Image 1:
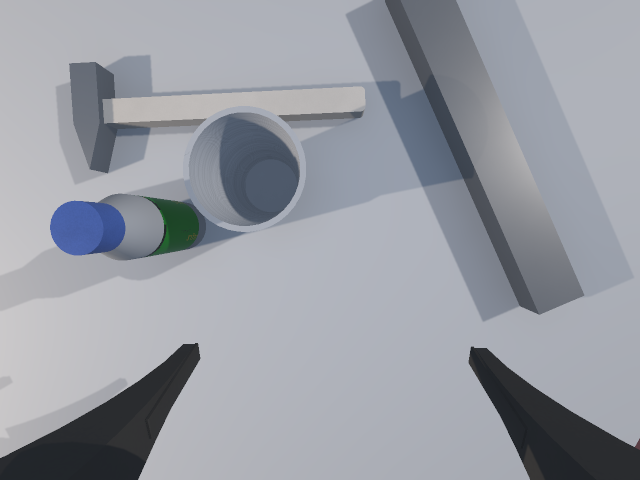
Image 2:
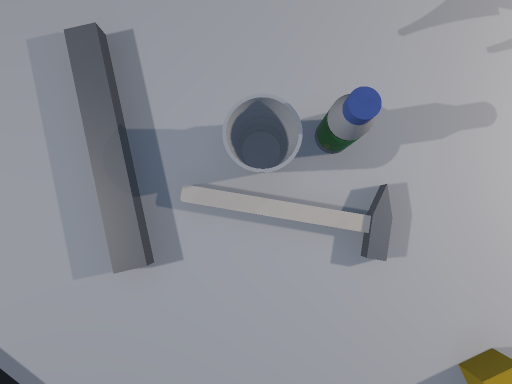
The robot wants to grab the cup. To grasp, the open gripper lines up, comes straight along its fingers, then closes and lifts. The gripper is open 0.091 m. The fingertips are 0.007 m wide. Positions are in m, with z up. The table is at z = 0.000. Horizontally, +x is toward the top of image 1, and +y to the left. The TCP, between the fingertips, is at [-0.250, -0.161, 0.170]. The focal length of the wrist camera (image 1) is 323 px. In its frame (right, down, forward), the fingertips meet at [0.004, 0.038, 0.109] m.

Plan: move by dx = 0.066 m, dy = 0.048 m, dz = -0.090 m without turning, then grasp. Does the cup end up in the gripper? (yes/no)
yes
